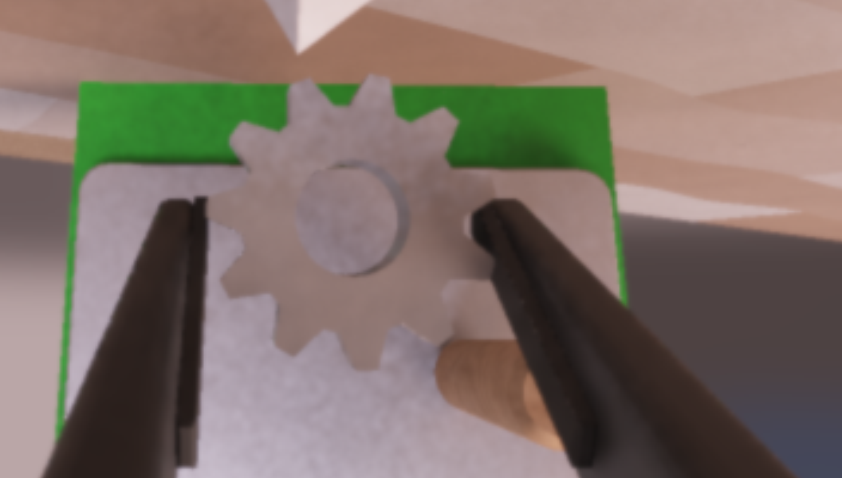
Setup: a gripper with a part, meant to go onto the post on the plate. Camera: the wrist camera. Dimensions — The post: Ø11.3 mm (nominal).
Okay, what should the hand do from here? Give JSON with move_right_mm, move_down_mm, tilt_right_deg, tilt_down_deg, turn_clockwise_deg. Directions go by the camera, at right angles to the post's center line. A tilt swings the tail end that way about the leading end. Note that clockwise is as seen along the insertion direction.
{"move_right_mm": 23.0, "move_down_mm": 18.3, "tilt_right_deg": -3, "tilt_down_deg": -5, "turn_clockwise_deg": 0}
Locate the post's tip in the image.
(562, 395)
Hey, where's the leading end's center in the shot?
(344, 219)
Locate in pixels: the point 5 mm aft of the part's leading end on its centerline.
(349, 218)
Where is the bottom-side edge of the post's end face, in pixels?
(566, 437)
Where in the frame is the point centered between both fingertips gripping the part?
(339, 213)
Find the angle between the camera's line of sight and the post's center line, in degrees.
14 deg
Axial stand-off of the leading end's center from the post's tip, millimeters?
Can't tell exactly from nearly end-on: roughly 2 to 15 mm. A side view would help.
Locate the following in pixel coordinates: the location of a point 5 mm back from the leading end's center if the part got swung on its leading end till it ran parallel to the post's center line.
(346, 214)
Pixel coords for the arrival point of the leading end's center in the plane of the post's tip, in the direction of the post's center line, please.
(342, 223)
